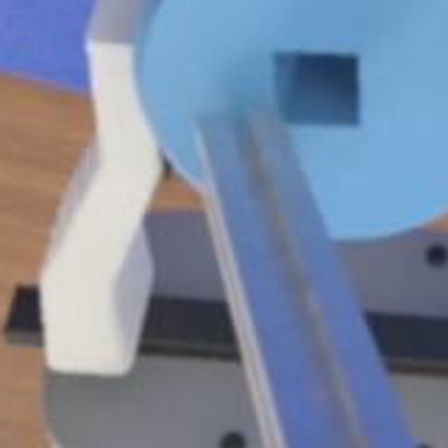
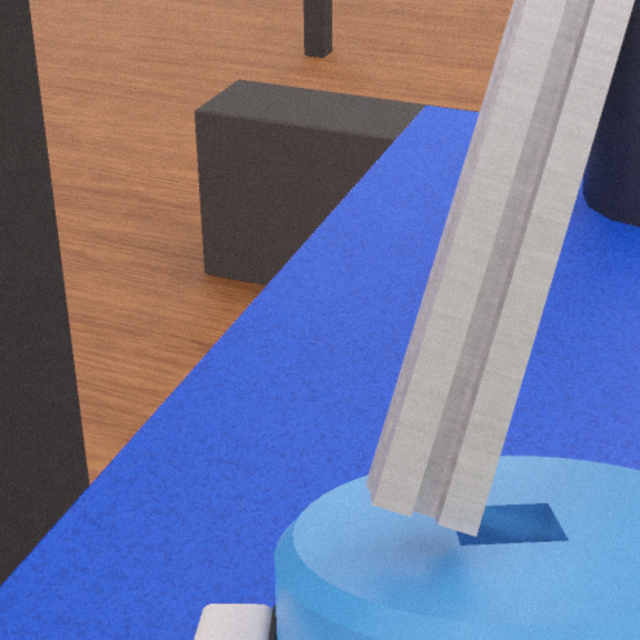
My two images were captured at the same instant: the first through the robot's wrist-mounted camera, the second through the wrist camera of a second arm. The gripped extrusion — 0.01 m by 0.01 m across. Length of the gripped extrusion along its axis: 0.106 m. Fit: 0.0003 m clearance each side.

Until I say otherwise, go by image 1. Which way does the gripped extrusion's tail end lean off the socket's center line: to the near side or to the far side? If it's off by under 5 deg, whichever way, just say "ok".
near side
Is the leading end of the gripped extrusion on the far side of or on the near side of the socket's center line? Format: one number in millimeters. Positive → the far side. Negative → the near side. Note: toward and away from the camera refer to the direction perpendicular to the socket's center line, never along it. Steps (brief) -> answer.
Image 1: tip at (238, 146), socket at (317, 89)
Image 2: tip at (418, 508), socket at (506, 523)
Let g be the gap along the axis, d the offset away from image 1's camera, and s the offset to the right in image 1
s ≈ -7.1 mm
In image 1 it looks 9.4 mm out along the axis: 0.54 g + 0.84 d + 0.03 s = 9.4
In image 2 it looks 1.2 mm out along the axis: 0.94 g - 0.35 d - 0.05 s = 1.2
Solving: g = 4.2 mm, d = 8.8 mm
So: 8.8
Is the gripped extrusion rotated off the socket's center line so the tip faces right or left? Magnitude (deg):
16 deg left
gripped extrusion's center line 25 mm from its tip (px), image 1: (270, 244)
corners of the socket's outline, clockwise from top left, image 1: (272, 50), (359, 54), (360, 127), (276, 123)
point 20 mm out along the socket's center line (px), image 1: (290, 181)
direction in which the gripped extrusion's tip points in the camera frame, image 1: [-0.31, -0.33, 0.89]
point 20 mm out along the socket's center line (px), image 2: (501, 329)
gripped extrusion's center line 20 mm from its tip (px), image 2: (478, 308)
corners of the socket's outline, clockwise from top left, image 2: (448, 507), (548, 503), (569, 540), (460, 545)
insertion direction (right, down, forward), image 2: [0.03, 1.00, 0.05]
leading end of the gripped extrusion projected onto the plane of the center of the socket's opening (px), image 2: (419, 551)
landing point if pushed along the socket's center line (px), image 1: (245, 128)
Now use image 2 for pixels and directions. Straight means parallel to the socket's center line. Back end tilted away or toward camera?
away
